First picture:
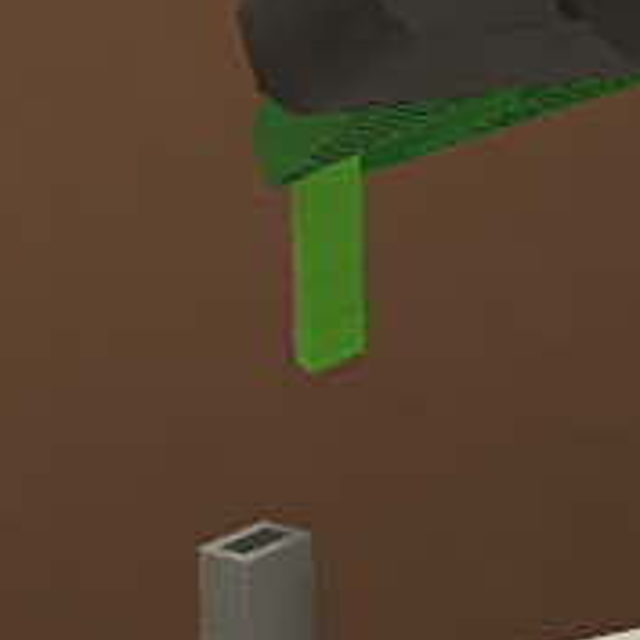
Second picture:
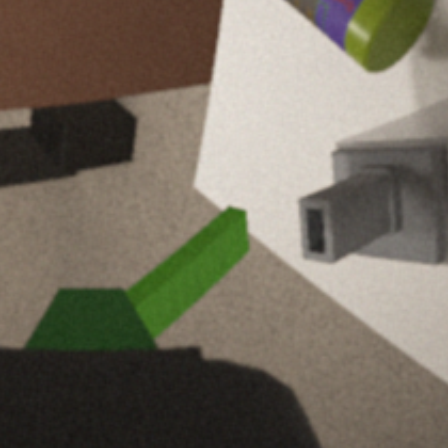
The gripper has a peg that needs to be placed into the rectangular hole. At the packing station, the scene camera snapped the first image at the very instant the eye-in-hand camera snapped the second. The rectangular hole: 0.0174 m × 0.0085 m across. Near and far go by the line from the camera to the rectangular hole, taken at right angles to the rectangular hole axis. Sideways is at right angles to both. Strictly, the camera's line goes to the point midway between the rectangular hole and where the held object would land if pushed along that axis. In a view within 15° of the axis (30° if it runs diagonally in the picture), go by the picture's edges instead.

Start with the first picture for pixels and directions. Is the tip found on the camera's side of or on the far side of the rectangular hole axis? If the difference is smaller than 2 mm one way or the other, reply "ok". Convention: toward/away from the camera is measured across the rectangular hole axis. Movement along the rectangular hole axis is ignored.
Far side
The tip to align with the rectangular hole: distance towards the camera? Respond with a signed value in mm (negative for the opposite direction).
5.4
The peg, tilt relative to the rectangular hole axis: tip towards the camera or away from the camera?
Away
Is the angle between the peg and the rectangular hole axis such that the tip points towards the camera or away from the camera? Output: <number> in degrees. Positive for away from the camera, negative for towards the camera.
20
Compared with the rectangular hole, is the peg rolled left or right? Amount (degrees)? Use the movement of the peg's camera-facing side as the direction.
Left, 15°
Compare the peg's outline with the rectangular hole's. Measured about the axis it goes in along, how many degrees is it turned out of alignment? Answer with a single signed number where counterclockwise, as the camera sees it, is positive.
-15 degrees
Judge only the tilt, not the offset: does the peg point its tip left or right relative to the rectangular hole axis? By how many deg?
Right, 1°
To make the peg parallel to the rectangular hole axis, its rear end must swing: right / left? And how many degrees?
Right, 1°
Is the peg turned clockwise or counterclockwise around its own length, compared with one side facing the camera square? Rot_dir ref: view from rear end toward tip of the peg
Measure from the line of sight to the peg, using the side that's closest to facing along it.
Counterclockwise
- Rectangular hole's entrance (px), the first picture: (255, 540)
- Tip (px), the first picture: (329, 357)
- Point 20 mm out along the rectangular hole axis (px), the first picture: (253, 461)
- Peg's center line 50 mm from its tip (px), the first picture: (325, 178)
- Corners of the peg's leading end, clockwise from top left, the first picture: (296, 362), (347, 340), (363, 352), (311, 375)
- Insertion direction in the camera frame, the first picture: [0.02, 0.98, 0.18]
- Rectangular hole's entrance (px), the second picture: (315, 231)
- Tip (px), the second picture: (240, 227)
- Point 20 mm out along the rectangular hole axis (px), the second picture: (276, 248)
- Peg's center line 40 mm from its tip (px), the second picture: (149, 308)
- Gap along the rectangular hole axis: 43.5 mm
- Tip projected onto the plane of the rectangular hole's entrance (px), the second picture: (335, 189)
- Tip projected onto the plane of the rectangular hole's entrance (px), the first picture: (333, 531)
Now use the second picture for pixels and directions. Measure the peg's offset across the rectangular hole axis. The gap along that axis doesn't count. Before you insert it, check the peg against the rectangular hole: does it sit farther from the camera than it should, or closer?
Closer
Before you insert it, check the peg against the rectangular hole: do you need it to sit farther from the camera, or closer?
Farther
